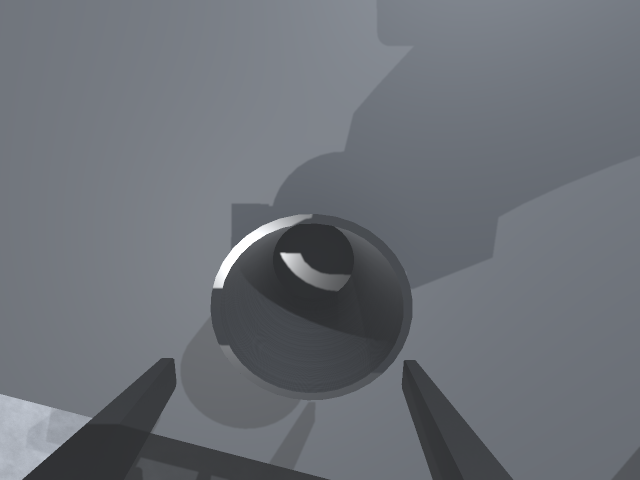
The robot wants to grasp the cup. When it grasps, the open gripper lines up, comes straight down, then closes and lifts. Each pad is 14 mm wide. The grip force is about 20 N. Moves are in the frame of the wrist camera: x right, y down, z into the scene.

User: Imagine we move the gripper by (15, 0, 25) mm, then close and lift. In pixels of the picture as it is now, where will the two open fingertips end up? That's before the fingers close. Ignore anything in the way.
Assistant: (227, 350) and (420, 352)

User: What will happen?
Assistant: It slips out as the fingers close.

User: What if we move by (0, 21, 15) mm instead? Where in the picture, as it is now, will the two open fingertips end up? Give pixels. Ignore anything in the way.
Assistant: (189, 404) and (394, 405)

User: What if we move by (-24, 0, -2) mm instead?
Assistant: (113, 373) and (345, 375)
